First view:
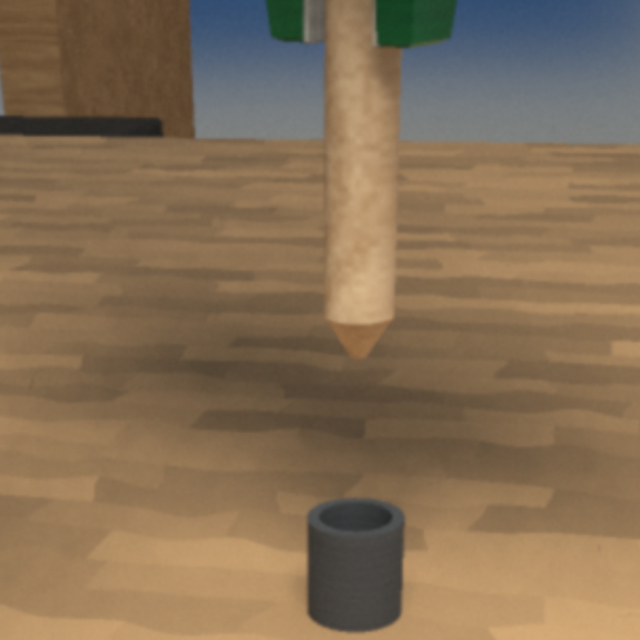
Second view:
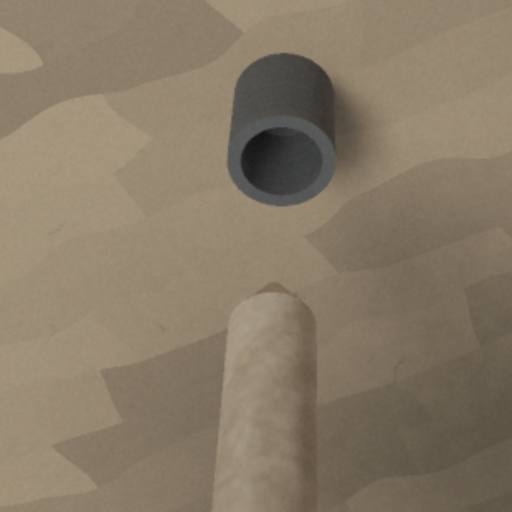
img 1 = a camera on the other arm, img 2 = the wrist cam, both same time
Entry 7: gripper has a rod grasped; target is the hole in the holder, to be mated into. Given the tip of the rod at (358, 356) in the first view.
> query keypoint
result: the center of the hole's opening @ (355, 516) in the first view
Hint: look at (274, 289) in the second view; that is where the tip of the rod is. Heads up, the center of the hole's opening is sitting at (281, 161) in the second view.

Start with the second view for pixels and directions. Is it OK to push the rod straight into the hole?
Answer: Yes. It's lined up and straight, so guide it straight in.
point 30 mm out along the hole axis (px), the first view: (358, 350)
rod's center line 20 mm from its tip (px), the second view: (269, 407)
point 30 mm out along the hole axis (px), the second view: (276, 296)
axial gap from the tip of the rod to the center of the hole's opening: 29.2 mm
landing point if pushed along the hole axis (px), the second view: (279, 159)
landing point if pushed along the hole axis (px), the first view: (355, 517)
